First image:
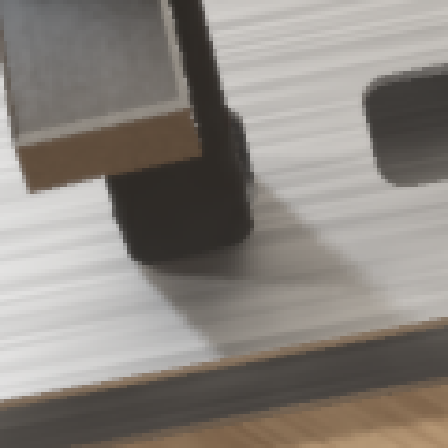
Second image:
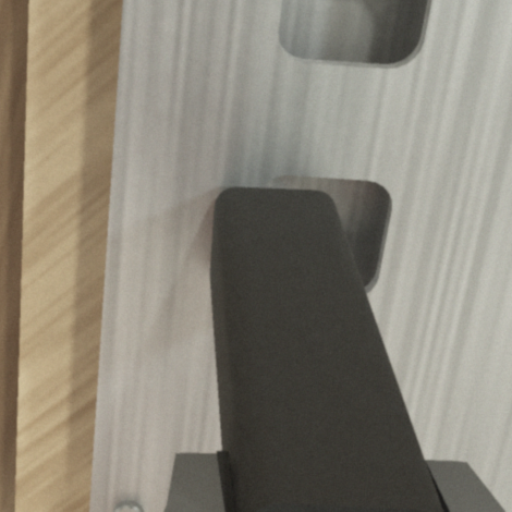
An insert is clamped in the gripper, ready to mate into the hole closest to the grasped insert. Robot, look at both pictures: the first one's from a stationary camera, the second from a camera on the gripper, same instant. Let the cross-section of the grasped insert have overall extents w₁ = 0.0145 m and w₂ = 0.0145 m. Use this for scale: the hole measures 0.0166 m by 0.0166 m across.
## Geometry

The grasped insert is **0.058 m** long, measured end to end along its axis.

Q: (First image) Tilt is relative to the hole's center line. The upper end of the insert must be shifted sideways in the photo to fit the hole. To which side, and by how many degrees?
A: Right, 2°
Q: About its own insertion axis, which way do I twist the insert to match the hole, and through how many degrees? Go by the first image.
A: Clockwise, through 2 degrees.
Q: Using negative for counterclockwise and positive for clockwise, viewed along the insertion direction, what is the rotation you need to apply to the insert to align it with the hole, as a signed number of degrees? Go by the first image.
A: +2°
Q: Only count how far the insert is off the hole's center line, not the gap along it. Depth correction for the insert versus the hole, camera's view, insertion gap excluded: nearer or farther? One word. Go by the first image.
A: farther
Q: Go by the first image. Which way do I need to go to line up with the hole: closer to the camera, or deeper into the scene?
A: Deeper into the scene.
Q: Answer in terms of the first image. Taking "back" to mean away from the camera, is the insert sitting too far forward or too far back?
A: too far forward
